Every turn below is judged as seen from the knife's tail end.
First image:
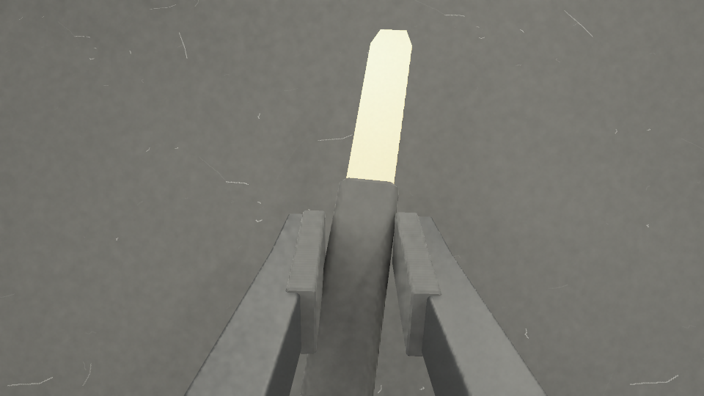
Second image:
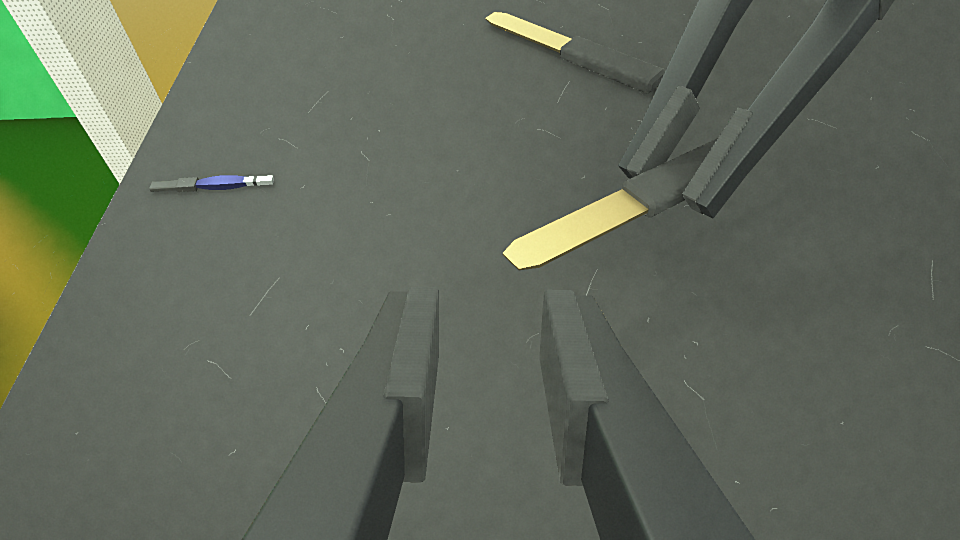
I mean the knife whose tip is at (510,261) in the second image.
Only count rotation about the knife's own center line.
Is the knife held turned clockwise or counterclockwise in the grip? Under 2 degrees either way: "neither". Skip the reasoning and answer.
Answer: counterclockwise
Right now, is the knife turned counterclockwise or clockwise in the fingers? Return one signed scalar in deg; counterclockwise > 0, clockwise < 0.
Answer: +6
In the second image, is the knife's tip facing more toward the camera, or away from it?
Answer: toward
